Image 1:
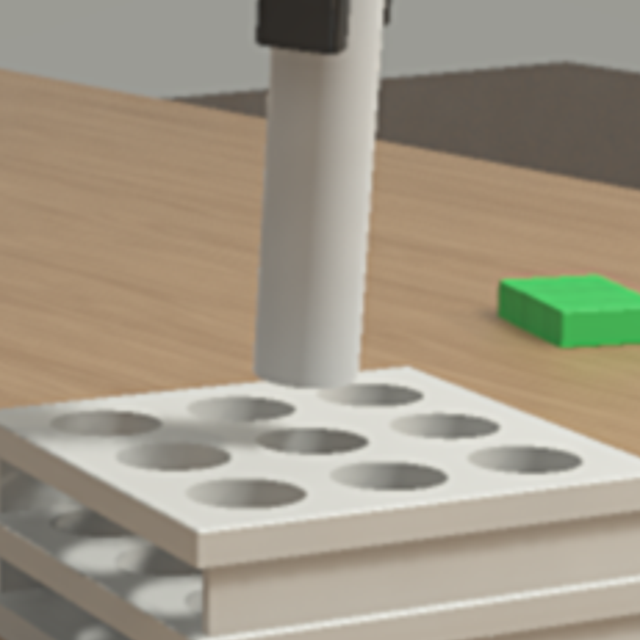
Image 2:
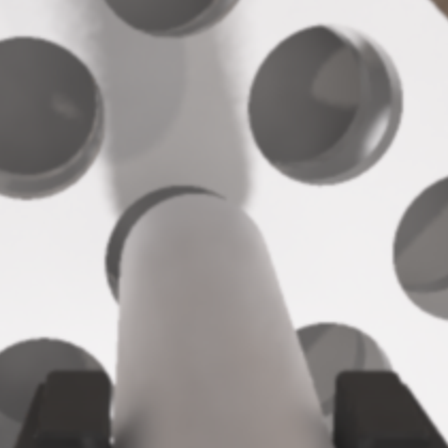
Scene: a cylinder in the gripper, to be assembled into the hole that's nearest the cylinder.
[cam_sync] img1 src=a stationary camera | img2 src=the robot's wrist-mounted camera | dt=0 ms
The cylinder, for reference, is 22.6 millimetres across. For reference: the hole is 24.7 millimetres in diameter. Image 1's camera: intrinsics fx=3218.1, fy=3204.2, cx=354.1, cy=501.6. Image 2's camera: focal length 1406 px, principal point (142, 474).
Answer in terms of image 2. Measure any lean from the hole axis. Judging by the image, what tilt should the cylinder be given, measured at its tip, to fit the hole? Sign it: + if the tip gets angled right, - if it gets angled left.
-4°

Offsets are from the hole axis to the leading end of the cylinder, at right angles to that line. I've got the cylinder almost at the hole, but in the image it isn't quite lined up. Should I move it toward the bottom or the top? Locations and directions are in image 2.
bottom

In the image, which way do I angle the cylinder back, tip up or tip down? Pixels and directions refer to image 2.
Tip down

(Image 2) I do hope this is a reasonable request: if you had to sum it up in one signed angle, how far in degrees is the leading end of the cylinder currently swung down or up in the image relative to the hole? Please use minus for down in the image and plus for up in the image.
+4°

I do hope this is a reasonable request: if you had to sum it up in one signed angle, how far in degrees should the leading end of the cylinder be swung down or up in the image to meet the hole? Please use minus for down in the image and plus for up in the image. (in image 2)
-4°
